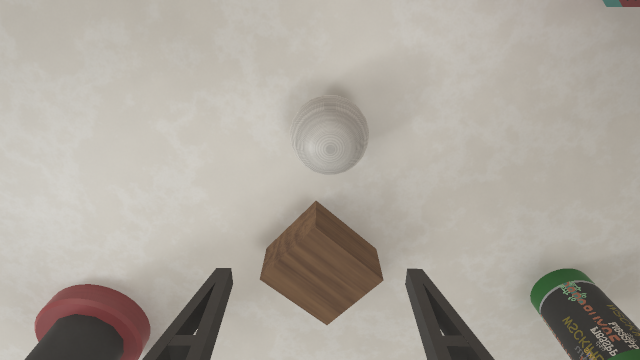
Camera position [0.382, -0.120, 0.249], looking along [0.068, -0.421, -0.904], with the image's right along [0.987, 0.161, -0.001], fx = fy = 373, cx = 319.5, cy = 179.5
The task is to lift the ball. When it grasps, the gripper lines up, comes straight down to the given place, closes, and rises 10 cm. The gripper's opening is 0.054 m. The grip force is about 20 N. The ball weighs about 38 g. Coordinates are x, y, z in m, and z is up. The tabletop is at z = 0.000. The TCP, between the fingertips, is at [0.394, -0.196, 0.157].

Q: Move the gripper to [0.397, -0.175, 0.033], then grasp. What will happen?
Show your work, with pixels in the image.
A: Open fingertips: [283, 109] and [375, 109]
Their height above the table: 0.033 m
Way in: clear.
The fingers overlap it by 0.011 m from their tips.
They meet a corner or a slope.
That's too steep for friction to hold.
Answer: It slips out of the fingers as they lift.

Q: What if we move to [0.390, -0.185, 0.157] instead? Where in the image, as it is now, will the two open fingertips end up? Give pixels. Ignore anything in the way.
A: [220, 245] and [402, 245]

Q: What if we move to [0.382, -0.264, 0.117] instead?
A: [214, 329] and [326, 330]

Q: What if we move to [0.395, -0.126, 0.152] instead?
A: [255, 40] and [476, 41]

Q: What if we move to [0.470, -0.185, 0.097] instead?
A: [426, 193] and [544, 194]

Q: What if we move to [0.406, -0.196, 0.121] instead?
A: [279, 220] and [414, 221]

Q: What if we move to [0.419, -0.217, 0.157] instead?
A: [302, 334] and [461, 335]

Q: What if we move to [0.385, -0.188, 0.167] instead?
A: [190, 275] and [386, 276]

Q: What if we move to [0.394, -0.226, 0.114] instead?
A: [248, 265] and [368, 265]
